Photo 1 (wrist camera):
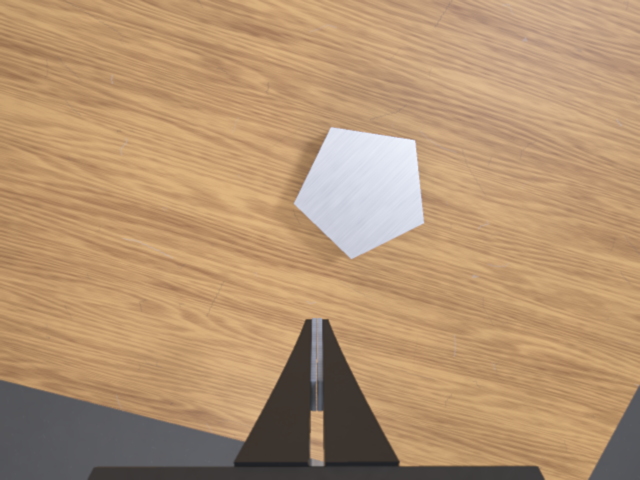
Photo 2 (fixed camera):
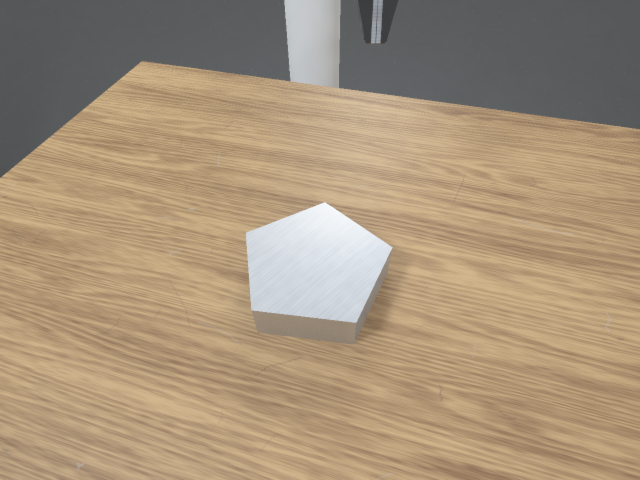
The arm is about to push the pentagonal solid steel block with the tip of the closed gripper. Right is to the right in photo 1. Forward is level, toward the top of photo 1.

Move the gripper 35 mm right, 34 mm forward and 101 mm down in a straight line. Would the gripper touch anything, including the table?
Yes
